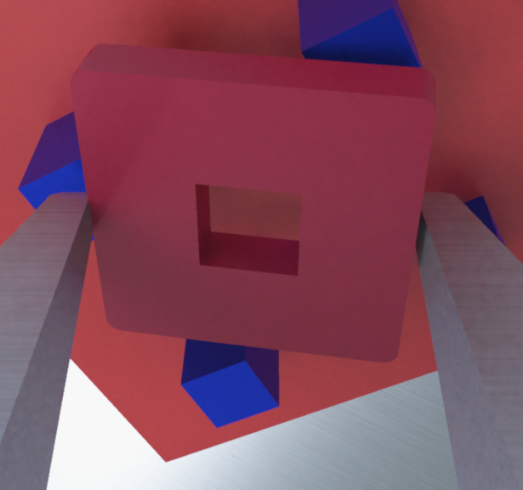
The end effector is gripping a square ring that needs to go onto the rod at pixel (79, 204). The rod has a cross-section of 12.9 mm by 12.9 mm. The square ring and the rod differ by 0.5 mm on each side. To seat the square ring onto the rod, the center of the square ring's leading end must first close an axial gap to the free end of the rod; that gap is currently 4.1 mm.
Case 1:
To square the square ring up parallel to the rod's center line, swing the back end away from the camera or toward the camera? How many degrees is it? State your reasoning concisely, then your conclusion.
If it were straight, the square ring would be seen about 34° from end-on
It's seen about 37° from end-on
Its back end leans 37 - 34 = 3° away from the camera, so its leading end points toward the camera
So: Toward, 3°
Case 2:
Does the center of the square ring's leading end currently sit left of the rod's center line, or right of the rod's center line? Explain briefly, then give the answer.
Leading end at [257, 197], rod at [79, 204]
Gap along the axis ≈ 4.1 mm
Pushed straight on, it lands at [257, 181]
Its miss has a component of 171.8 px right
Scale that way ≈ 6.87 px/mm
Offset = 171.8 / 6.87 = 25.0 mm
So: Right
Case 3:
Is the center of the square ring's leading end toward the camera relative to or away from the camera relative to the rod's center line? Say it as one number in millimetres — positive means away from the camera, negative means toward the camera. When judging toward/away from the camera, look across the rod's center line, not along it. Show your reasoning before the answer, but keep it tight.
Leading end at [257, 197], rod at [79, 204]
Gap along the axis ≈ 4.1 mm
Pushed straight on, it lands at [257, 181]
Its miss has a component of 54.6 px toward the camera
Scale that way ≈ 5.65 px/mm
Offset = 54.6 / 5.65 = 9.7 mm
So: -9.7
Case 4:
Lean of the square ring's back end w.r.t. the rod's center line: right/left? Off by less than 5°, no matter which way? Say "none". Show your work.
Leading end at [257, 197]
10 mm back along its center line: [245, 242]
If it were straight, that would be at [256, 240]
The difference has a component of 10.5 px left
At about 7.57 px/mm, that's 10.5 / 7.57 = 1.4 mm
Its back end leans asin(1.4 / 10) = 8° that way, so its leading end points right
So: Left
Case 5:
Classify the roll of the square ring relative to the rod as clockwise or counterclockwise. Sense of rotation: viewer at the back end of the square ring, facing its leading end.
Clockwise
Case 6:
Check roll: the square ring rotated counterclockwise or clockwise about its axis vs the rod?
Clockwise
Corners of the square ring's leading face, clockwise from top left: [87, 41], [438, 68], [398, 327], [121, 295]
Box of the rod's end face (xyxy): [17, 153, 139, 251]
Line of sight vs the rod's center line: 36°
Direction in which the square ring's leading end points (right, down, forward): [0.17, -0.62, 0.76]
